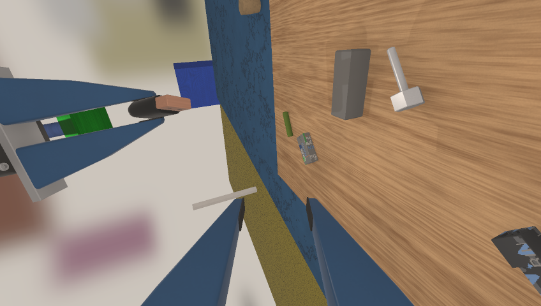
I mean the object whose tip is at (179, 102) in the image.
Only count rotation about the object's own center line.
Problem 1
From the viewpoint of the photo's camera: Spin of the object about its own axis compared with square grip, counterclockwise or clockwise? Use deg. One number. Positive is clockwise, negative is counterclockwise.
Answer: 15

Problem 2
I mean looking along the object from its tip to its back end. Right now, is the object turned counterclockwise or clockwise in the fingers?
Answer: clockwise

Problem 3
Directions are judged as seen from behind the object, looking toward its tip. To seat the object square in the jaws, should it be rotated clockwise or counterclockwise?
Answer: clockwise

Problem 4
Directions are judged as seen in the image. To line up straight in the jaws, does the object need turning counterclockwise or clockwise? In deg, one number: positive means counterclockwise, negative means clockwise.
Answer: 15

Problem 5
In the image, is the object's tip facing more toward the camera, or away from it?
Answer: toward
